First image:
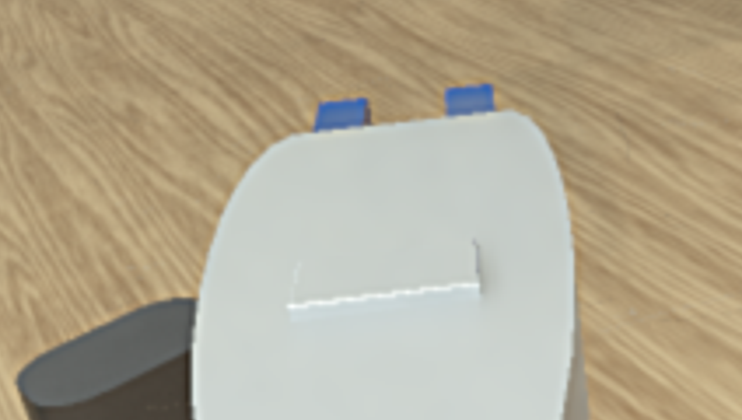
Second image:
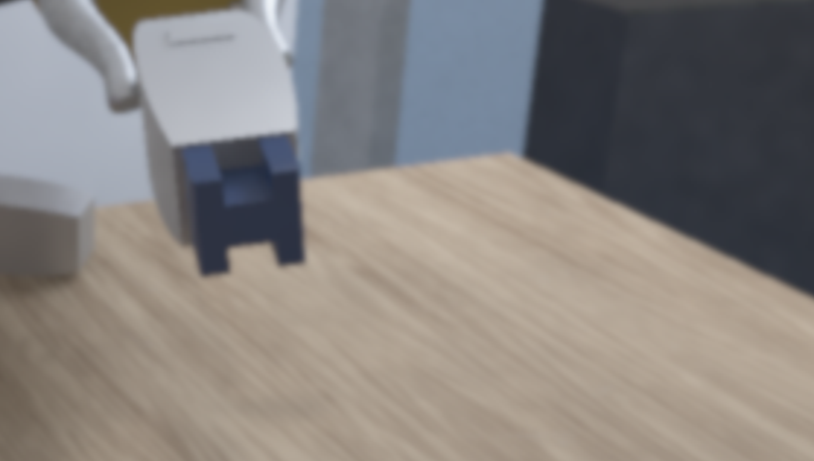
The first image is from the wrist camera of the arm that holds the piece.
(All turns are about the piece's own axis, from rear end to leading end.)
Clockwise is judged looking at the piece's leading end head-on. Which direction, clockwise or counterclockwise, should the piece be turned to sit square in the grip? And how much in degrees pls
counterclockwise, 8°

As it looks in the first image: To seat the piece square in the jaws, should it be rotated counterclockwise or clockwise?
clockwise
